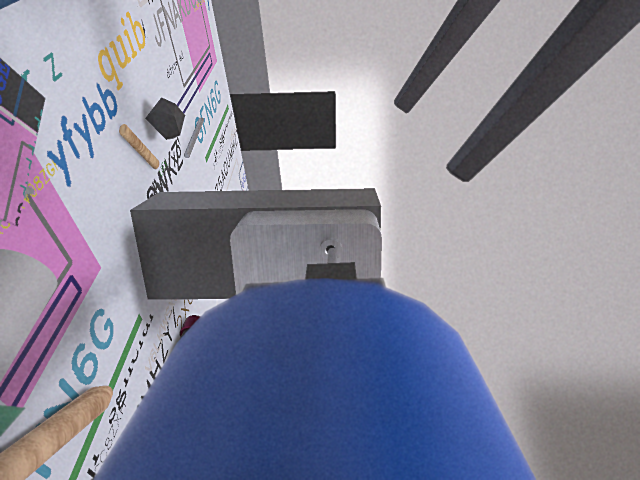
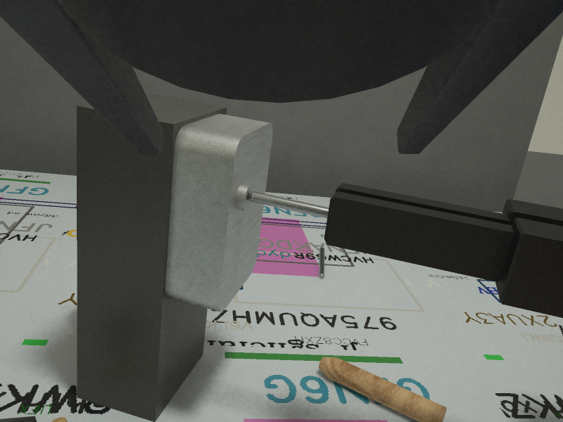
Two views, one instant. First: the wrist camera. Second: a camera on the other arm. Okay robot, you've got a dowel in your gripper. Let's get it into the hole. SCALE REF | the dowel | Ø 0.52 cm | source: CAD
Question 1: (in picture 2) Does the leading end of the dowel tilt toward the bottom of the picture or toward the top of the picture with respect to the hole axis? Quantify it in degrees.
0°
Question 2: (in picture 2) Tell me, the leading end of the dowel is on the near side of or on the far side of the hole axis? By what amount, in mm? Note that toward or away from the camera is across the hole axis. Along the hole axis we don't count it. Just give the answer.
near side, 0.1 mm
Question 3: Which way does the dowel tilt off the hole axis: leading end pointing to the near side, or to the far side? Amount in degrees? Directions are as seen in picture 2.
near side, 1°
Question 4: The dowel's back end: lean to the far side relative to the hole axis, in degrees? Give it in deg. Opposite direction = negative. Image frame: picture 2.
1
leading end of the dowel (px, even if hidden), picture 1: (332, 251)
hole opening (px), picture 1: (330, 250)
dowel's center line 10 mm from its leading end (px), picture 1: (332, 258)
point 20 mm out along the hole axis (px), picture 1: (330, 263)
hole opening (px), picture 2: (248, 198)
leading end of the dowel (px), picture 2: (251, 196)
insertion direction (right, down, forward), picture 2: [-0.96, -0.21, 0.20]
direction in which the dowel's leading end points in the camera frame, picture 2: [-0.96, -0.22, 0.18]
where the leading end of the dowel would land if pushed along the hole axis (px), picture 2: (248, 195)
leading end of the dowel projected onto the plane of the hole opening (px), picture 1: (332, 250)
